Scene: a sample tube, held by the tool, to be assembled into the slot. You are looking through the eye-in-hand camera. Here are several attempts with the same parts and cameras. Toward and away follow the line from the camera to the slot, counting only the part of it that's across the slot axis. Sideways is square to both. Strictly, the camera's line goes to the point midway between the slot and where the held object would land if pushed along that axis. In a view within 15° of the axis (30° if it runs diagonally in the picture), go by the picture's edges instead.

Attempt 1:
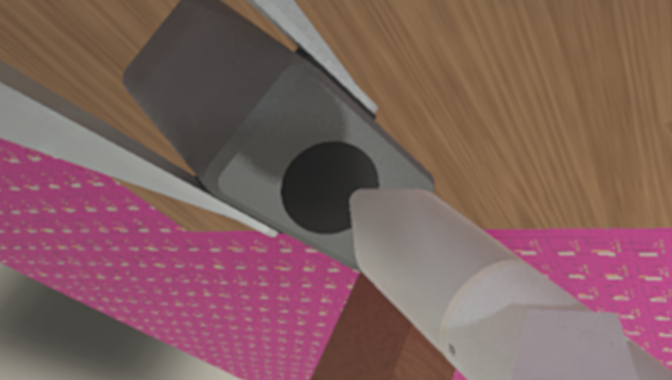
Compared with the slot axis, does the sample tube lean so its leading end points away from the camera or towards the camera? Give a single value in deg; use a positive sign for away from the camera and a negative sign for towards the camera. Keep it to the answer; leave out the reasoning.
3
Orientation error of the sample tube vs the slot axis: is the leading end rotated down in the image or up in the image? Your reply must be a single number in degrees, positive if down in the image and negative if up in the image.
0

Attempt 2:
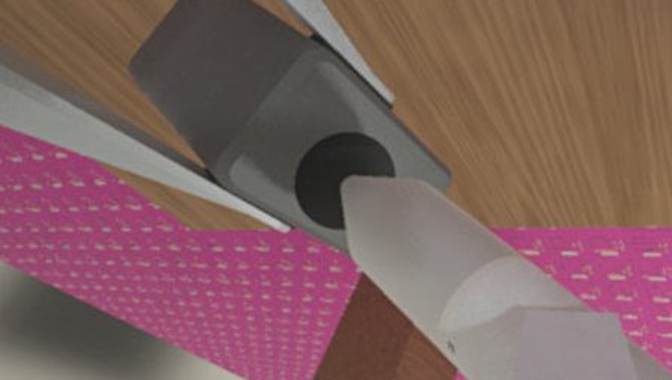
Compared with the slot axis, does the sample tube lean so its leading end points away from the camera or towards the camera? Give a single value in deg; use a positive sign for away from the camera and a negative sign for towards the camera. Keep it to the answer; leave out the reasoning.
0
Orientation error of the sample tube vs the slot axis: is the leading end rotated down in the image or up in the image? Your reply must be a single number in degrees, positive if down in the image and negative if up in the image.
0

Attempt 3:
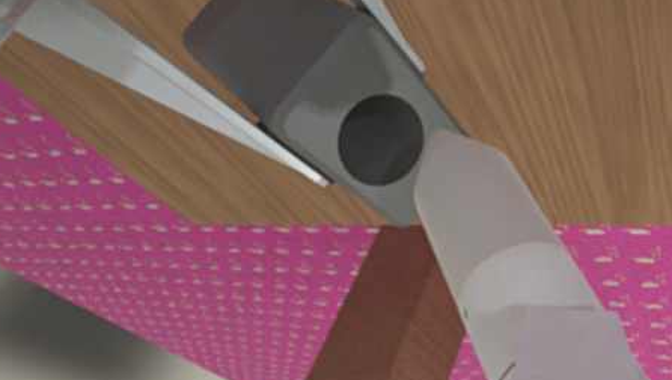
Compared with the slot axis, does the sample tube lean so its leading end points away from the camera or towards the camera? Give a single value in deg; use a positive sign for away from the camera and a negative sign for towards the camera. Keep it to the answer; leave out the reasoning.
9
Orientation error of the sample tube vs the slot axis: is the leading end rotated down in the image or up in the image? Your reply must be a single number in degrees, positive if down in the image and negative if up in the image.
-17

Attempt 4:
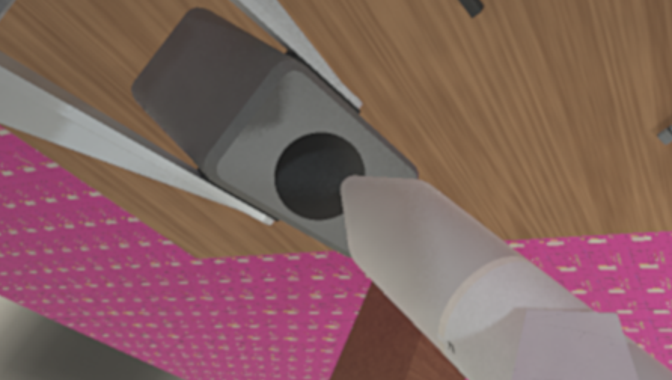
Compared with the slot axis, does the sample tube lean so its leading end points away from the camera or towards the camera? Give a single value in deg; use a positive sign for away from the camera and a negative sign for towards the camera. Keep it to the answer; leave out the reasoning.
-2
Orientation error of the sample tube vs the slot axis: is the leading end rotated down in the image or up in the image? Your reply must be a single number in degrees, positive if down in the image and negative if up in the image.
-3

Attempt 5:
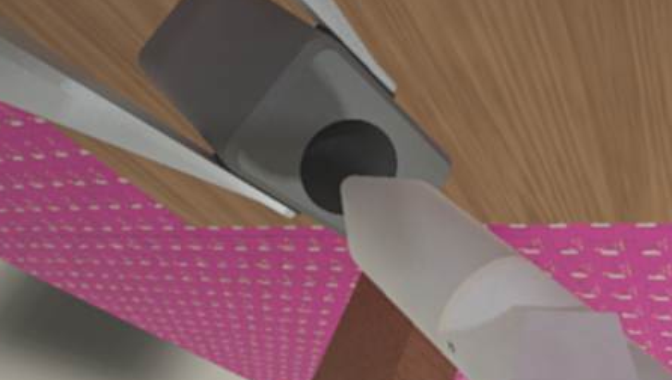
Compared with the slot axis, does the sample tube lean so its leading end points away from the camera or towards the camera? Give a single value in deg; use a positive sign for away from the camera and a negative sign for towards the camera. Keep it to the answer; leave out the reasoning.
0
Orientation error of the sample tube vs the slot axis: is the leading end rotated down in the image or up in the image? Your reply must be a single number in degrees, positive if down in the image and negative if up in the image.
0

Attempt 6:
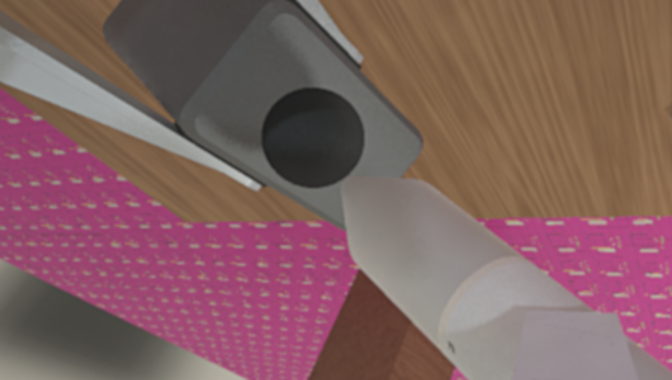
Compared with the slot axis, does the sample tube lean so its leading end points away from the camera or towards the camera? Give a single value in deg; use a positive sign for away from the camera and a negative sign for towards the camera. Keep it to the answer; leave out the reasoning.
0
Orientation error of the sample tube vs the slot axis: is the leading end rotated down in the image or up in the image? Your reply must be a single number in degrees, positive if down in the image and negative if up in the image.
0

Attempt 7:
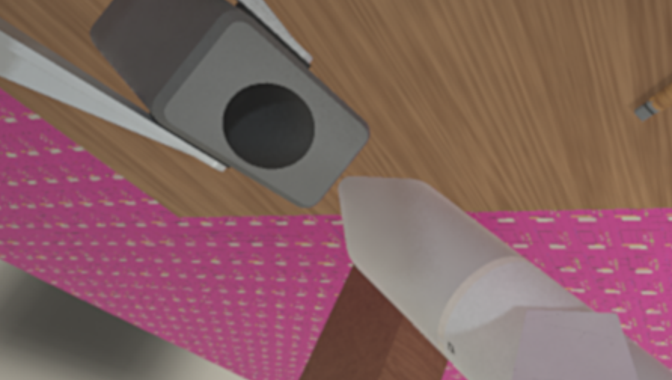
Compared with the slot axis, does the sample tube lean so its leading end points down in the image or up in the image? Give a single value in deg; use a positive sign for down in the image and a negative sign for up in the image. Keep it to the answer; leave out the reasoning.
0
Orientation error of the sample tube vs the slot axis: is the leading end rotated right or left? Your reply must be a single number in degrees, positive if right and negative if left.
0

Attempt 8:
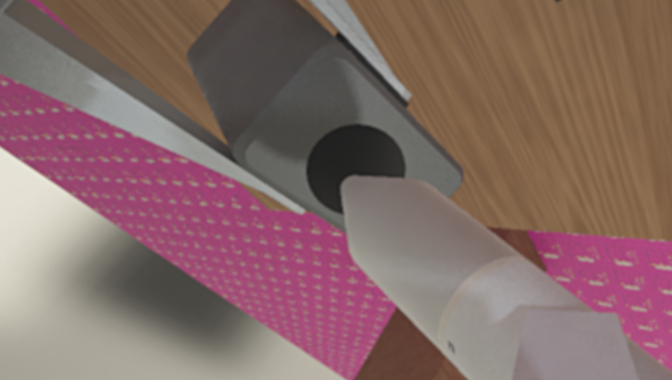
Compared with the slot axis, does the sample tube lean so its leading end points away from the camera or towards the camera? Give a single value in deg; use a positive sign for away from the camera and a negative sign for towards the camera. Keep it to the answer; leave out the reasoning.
-3
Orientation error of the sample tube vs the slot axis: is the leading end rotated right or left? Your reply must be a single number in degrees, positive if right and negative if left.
-8
